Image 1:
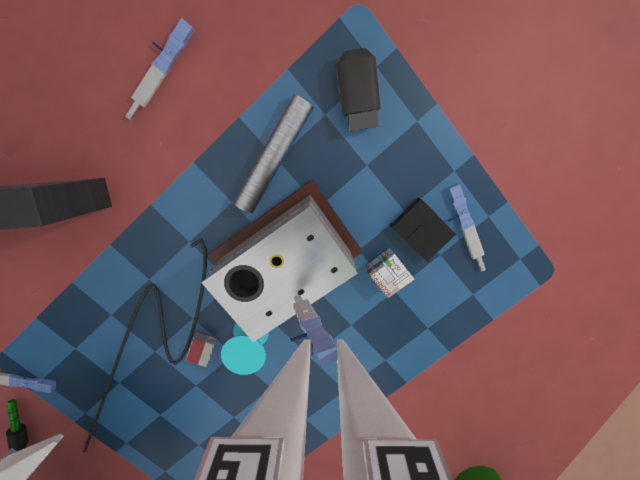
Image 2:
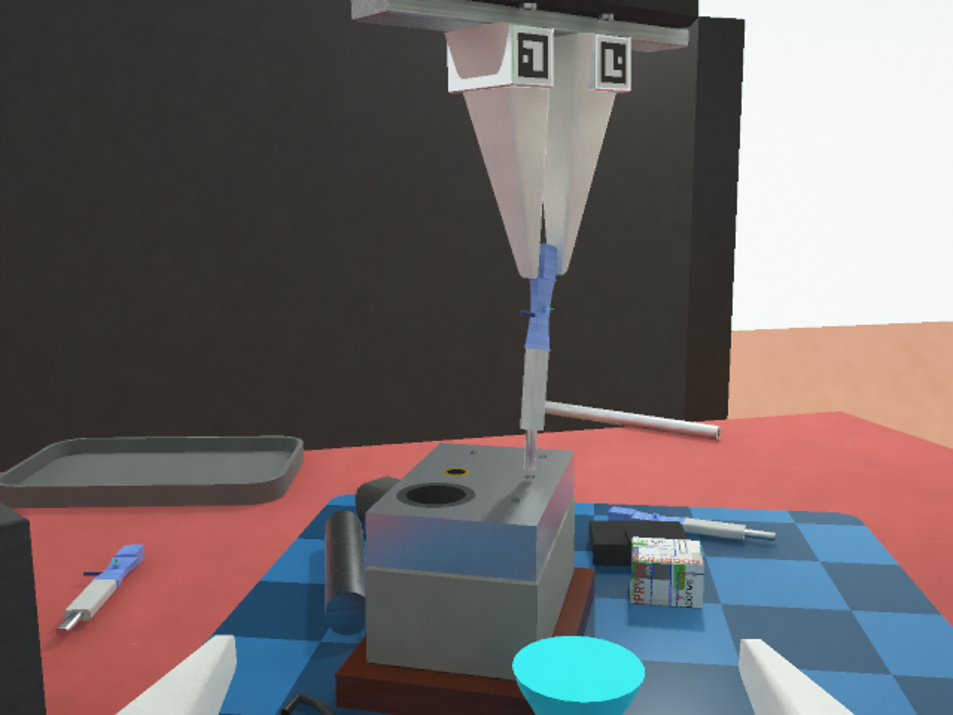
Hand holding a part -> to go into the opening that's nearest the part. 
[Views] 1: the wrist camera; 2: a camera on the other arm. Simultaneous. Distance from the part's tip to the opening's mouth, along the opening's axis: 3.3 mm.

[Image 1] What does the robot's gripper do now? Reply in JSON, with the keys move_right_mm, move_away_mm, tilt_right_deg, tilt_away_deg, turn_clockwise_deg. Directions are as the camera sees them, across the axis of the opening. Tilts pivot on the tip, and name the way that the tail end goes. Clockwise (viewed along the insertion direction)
{"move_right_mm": 1.9, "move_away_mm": -2.1, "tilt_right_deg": -11, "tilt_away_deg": 8, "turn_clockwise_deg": -22}
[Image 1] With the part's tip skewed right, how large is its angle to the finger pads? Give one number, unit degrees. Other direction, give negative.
-14
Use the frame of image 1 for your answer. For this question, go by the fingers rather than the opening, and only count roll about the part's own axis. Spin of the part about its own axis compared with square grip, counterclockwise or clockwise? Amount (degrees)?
Can't tell exactly from this view: somewhere between 8° counterclockwise and 43° counterclockwise. I'd look again from closer, or from another side.
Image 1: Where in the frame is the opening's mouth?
(301, 292)
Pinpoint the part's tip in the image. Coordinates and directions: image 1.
(297, 297)
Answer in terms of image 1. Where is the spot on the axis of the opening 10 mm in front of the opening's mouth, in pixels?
(300, 299)
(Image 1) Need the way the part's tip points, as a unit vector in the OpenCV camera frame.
[-0.23, -0.14, 0.96]
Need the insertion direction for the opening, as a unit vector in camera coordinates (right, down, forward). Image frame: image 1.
[-0.03, -0.27, 0.96]
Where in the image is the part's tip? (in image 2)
(529, 469)
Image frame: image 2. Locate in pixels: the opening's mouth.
(529, 476)
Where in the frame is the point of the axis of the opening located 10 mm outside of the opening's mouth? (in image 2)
(529, 447)
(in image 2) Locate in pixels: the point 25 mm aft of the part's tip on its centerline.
(534, 391)
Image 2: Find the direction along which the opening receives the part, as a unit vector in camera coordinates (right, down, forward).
[0.00, 0.99, 0.17]
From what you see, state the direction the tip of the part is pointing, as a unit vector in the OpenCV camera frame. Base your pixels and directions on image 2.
[-0.07, 1.00, -0.06]
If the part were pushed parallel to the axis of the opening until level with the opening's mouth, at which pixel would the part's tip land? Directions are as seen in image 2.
(529, 479)
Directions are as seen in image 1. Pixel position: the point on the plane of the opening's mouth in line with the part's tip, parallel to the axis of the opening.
(297, 295)
